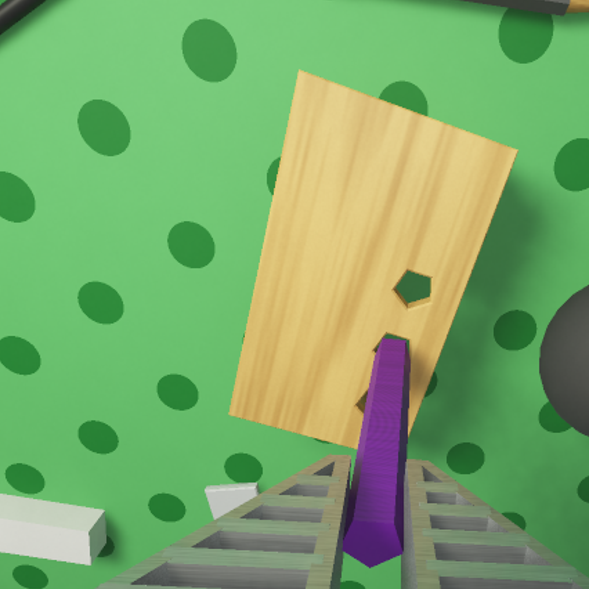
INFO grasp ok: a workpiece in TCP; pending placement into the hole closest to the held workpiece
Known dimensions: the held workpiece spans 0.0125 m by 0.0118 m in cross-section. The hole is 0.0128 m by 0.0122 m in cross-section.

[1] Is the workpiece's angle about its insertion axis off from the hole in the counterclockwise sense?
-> Yes.
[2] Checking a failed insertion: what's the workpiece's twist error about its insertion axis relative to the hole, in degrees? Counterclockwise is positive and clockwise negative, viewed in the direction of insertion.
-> 13°
